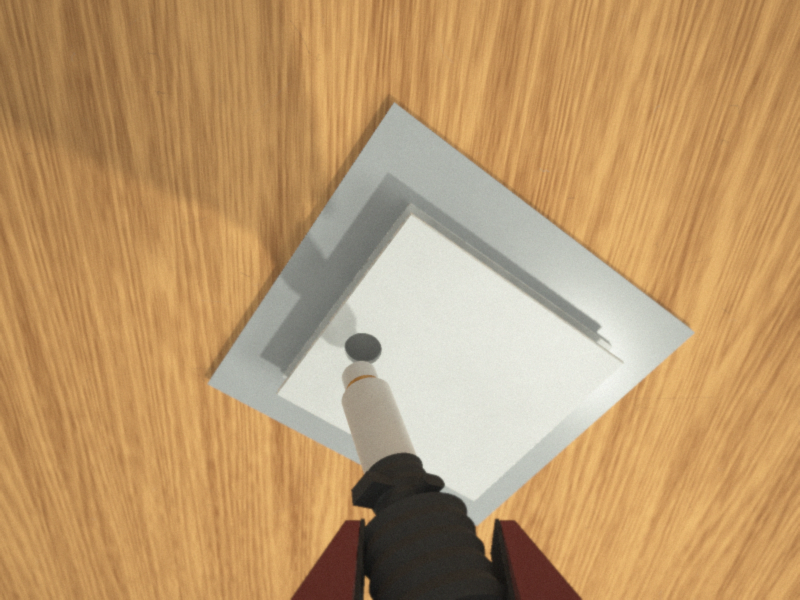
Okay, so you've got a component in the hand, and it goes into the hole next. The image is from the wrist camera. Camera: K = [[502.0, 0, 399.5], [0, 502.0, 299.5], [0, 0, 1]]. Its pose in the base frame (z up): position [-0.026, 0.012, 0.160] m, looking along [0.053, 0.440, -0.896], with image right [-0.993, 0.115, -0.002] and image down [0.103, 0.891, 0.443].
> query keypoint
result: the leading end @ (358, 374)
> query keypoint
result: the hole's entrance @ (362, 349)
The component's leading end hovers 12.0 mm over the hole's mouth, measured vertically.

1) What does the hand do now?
Tilt the component's rear end 18 degrees left and 4 degrees closer to the camera, pivoting on its leading end. Move the component 1.8 mm closer to the camera. Then guide it straight in.

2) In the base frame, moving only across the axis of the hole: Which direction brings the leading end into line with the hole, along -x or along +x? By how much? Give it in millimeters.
-x, 0.7 mm

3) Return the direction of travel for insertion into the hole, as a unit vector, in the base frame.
[0.00, 0.00, -1.00]

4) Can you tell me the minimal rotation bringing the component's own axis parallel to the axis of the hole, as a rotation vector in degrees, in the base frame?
[9, 16, 0]

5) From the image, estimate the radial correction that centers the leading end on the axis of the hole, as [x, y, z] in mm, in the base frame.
[-0.7, -1.7, 0.0]

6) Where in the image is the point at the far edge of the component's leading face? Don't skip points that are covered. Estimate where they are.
(356, 386)

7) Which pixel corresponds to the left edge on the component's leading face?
(342, 375)

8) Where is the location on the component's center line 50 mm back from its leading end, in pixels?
(406, 509)

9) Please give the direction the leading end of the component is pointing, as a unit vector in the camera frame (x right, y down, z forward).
[-0.29, -0.53, 0.80]

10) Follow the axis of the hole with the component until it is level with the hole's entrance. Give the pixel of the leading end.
(361, 353)

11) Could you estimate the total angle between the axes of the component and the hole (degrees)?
19 degrees
